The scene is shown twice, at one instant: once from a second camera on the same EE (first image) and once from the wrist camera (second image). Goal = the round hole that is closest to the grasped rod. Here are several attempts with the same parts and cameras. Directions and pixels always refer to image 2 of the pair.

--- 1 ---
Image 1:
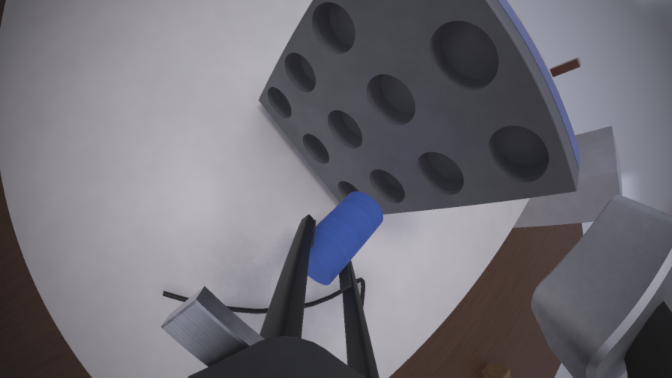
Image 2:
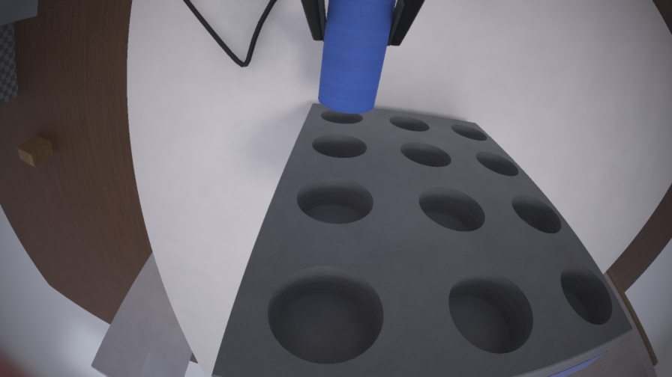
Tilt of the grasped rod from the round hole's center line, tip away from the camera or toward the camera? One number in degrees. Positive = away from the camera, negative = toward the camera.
9.4
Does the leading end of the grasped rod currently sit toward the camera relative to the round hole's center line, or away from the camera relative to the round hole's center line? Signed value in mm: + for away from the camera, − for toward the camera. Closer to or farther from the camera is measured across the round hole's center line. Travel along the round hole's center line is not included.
-2
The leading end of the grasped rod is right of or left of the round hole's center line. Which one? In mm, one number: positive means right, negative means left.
2
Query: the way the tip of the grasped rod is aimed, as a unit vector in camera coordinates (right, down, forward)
[-0.12, 0.71, 0.69]

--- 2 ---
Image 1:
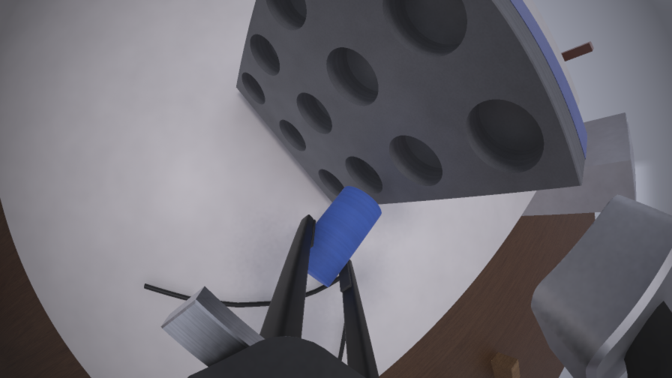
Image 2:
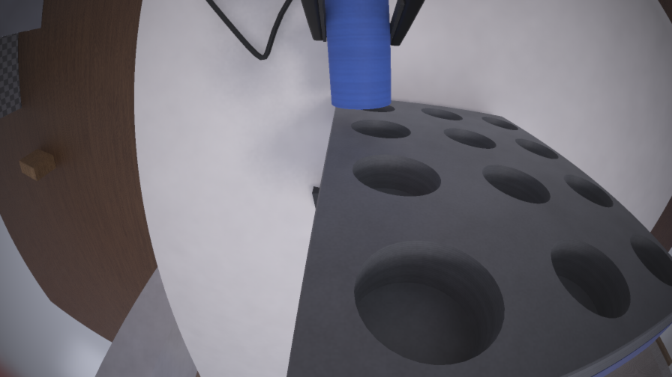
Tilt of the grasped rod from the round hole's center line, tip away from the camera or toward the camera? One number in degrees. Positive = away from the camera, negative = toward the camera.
1.6
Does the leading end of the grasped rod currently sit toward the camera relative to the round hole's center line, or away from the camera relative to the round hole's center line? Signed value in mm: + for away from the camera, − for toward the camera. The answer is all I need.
-3
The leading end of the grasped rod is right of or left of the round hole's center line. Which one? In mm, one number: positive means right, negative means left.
-12
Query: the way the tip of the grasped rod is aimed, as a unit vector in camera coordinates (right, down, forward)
[0.06, 0.85, 0.52]

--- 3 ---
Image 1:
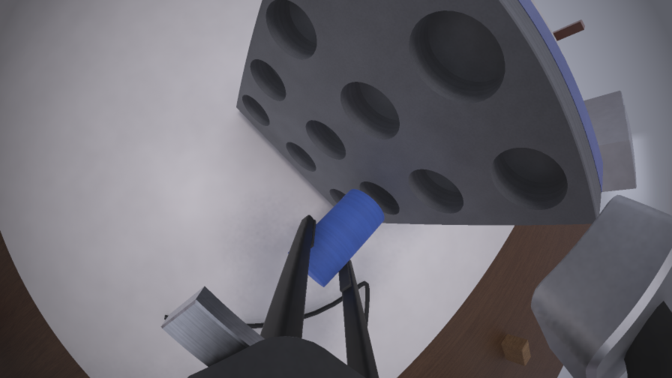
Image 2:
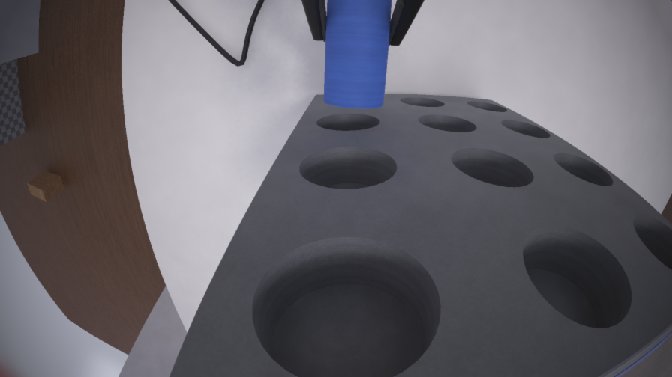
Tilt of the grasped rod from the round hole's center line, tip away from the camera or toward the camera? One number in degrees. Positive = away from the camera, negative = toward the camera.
0.1
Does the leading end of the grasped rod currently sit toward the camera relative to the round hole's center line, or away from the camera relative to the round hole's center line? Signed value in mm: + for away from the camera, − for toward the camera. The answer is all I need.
3
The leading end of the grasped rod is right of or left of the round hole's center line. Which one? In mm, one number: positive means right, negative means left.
3
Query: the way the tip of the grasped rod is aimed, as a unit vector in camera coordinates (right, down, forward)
[-0.04, 0.86, 0.51]
